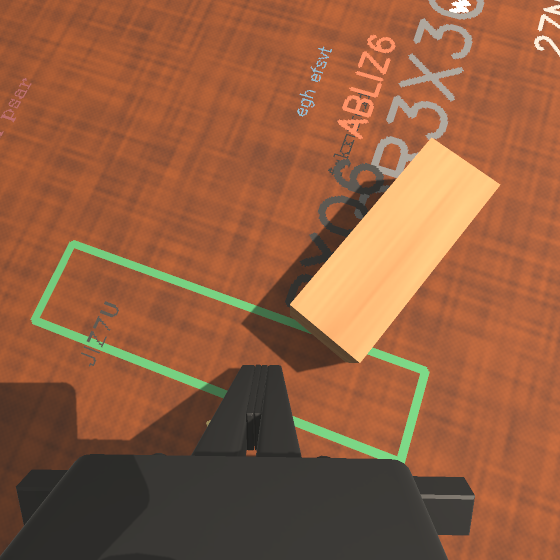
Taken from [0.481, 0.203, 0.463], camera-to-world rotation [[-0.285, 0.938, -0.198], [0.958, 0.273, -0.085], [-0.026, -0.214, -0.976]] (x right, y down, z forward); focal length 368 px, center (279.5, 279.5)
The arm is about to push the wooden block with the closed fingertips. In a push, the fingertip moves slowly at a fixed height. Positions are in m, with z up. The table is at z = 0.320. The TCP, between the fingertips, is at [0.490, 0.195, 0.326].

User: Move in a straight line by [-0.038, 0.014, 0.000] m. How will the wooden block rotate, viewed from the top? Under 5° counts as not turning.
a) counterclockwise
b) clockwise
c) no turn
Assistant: b

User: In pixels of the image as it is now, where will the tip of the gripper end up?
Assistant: [326, 289]

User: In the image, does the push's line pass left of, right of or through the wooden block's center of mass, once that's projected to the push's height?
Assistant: Left of it

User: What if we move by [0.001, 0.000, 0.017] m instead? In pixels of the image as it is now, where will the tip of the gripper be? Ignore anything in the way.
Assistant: [256, 386]

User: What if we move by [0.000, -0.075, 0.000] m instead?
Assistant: [72, 320]

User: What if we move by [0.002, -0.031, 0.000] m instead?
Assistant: [180, 361]
